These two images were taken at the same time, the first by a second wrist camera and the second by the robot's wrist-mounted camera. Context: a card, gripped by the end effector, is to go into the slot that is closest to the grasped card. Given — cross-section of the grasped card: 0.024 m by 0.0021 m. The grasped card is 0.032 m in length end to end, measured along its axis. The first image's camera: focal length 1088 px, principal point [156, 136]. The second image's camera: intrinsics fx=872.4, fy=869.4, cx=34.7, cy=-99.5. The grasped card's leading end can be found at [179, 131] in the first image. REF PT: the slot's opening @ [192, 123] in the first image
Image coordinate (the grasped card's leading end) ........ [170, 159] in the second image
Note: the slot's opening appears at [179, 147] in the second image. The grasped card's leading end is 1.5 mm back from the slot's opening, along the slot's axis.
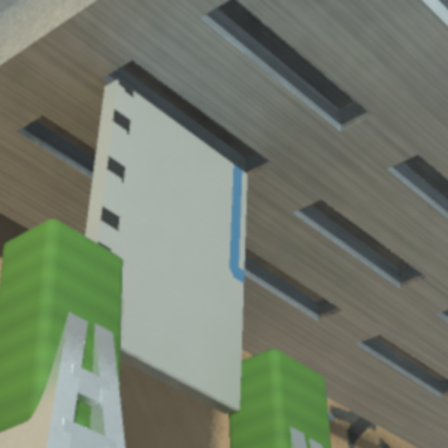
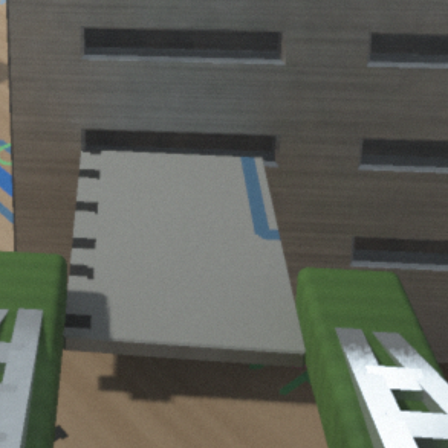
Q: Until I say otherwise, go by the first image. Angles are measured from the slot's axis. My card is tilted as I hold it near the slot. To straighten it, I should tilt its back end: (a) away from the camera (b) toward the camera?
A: b

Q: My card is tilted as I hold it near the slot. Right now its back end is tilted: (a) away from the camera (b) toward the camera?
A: a

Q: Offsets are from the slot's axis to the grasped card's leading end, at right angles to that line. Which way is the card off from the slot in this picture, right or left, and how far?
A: Left, 1.6 mm

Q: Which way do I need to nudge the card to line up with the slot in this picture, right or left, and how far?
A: Right, 1.6 mm
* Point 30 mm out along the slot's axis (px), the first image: [193, 342]
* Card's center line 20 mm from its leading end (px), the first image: [168, 275]
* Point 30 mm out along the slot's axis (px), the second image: [196, 301]
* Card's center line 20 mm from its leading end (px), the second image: [177, 266]
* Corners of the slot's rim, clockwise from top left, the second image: [84, 131], [276, 138], [275, 163], [85, 156]
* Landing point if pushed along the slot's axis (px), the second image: [169, 153]
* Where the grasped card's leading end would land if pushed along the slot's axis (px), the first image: [179, 121]

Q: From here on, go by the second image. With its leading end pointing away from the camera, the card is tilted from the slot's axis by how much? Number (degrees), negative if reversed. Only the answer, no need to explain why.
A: -4

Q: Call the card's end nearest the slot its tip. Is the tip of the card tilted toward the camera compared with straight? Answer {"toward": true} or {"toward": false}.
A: {"toward": true}
